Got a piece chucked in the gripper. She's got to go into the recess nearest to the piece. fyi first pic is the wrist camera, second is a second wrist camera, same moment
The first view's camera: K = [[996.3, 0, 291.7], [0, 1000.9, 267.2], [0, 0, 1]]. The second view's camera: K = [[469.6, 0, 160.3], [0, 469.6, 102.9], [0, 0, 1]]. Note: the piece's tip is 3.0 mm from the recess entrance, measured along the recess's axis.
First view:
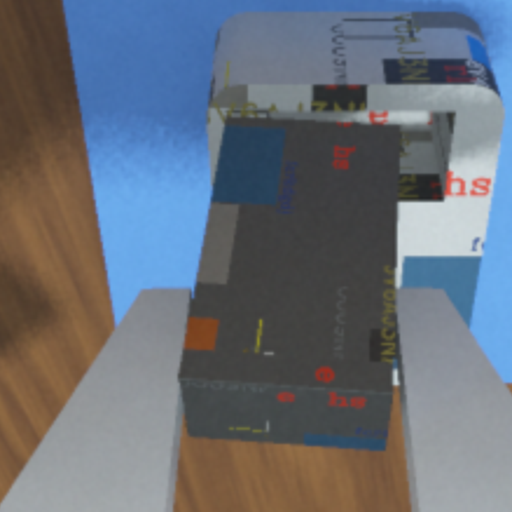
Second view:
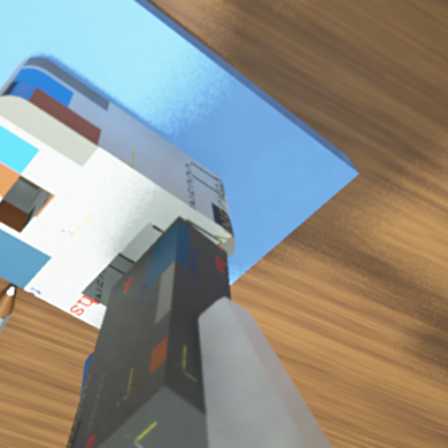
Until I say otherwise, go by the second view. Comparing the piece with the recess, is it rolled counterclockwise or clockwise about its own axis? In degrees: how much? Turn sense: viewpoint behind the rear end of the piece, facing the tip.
0 deg
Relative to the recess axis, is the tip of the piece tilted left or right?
right
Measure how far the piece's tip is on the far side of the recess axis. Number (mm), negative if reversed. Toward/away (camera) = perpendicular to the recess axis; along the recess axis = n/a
-5.3
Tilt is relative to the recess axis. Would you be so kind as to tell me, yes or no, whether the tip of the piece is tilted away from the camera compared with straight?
Yes
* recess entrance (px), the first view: [358, 158]
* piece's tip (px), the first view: [312, 153]
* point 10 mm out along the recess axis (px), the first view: [361, 189]
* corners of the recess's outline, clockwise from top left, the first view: [266, 111], [455, 111], [444, 201], [268, 201]
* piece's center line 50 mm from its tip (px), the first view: [289, 377]
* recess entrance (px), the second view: [141, 275]
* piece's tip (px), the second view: [168, 269]
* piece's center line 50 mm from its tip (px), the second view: [150, 427]
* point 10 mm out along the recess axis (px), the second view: [139, 301]
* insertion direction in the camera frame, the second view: [0.00, -0.43, 0.90]
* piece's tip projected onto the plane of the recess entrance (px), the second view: [167, 262]
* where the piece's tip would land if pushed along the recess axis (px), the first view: [312, 144]
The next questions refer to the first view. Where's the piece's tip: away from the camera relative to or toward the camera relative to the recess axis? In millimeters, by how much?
toward, 3.8 mm
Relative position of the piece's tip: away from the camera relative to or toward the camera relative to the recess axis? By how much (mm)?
toward, 3.8 mm
